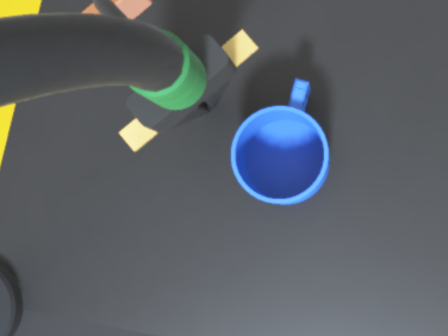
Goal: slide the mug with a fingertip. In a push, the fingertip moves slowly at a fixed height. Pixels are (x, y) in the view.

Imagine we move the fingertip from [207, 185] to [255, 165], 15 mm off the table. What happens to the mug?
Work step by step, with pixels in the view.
In the view, it goes mostly right.
The center of mass is at [285, 151].
The push's line passes through the center of mass.
Pushing right, through the center of mass, slides it with almost no turn.
Answer: It slides along with almost no turn.
